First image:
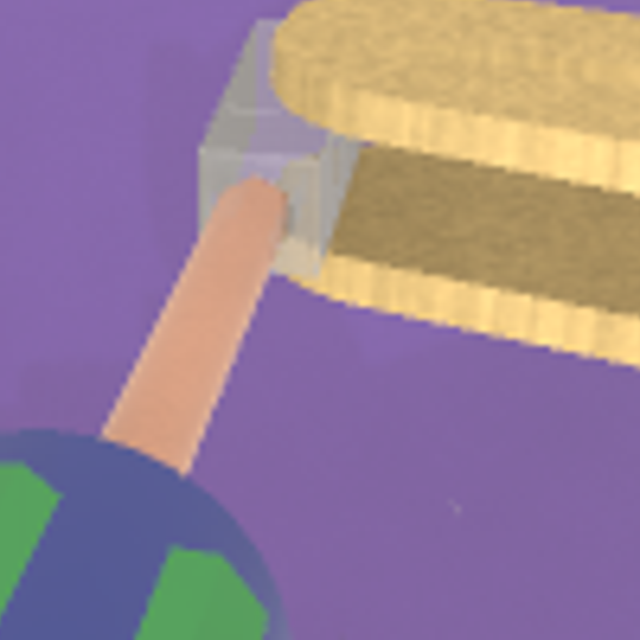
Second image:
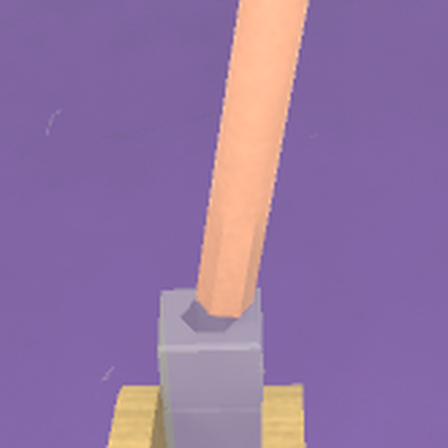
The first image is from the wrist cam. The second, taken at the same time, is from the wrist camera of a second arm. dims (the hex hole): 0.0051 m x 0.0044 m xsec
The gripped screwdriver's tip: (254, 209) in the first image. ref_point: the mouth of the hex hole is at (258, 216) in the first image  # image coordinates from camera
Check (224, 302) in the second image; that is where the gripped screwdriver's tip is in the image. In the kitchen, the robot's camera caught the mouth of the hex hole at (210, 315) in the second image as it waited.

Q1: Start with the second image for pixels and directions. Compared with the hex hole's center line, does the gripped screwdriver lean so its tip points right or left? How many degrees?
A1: left, 9 deg

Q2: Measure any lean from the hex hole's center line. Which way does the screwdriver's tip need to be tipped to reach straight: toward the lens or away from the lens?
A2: Toward the lens, by 2°.

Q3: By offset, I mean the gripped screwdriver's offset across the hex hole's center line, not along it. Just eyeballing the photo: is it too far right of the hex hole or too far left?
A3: It's too far right.

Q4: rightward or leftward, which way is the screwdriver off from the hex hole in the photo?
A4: rightward

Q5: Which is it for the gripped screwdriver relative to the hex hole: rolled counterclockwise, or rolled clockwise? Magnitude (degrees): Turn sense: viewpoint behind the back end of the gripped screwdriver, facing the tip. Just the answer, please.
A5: counterclockwise, 1 deg
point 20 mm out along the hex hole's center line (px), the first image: (203, 359)
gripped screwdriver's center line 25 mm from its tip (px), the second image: (266, 44)
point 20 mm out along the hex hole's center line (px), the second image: (200, 112)
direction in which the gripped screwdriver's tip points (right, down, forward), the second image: [-0.20, 0.76, 0.61]
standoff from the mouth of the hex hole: 1.5 mm
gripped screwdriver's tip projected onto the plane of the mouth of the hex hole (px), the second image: (224, 315)
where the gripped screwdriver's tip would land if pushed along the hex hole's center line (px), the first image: (258, 199)

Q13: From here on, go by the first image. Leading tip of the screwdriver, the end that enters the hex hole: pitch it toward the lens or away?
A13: Toward the lens
